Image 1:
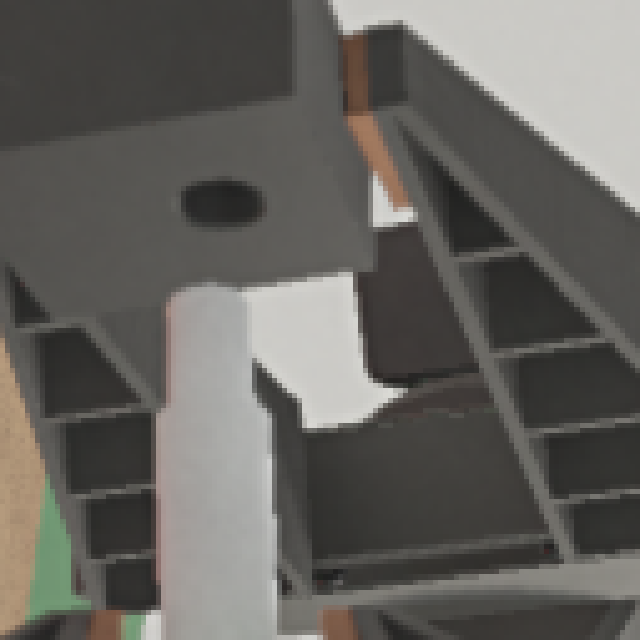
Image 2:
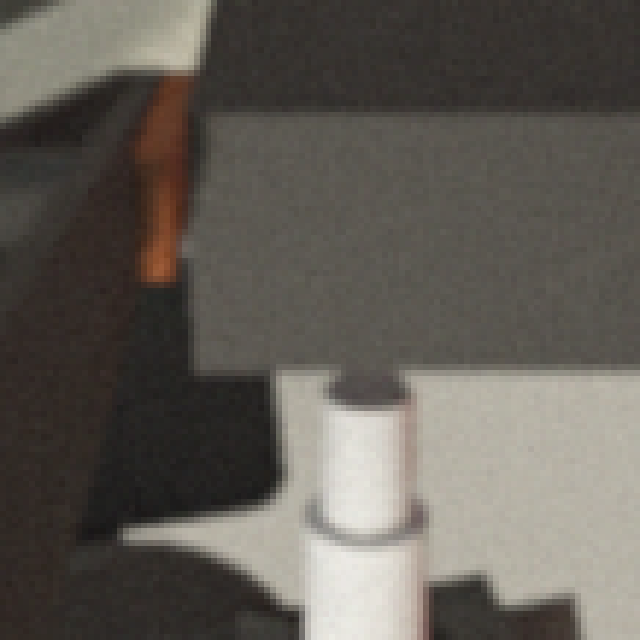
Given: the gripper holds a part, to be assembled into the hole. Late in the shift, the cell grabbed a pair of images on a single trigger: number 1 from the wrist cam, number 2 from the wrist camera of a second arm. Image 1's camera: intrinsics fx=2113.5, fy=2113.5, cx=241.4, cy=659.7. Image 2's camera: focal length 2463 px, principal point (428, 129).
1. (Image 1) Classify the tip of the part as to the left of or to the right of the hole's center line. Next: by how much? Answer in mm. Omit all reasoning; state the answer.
Left, 1.2 mm
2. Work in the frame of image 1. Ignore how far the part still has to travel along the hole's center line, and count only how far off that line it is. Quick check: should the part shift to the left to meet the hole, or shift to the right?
It should shift to the right.
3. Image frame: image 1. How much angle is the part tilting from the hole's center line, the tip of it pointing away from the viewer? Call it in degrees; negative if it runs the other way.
0
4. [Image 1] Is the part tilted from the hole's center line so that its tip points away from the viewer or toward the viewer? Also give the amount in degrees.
0°
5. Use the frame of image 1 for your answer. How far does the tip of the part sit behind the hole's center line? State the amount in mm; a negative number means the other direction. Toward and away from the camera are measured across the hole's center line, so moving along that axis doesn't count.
-1.0
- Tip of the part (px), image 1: (208, 305)
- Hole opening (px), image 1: (220, 205)
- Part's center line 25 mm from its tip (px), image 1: (217, 575)
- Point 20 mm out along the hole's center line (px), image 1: (223, 410)
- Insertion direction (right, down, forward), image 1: [-0.02, -0.94, 0.34]
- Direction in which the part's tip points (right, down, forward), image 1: [-0.04, -0.94, 0.34]
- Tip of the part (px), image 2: (368, 390)
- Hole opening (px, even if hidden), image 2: (354, 274)
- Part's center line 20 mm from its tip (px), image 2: (365, 612)
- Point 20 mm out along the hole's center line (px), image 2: (357, 506)
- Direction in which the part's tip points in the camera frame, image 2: [0.02, -0.92, -0.39]
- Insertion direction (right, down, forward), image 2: [0.00, -0.92, -0.39]
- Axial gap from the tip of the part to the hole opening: 10.5 mm
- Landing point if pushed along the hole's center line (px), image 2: (366, 267)
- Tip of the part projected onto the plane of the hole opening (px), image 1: (207, 199)
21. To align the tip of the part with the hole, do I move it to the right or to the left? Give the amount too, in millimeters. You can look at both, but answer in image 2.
Left, 0.9 mm
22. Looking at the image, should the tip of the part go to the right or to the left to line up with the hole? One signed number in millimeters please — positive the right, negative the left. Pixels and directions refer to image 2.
-0.9
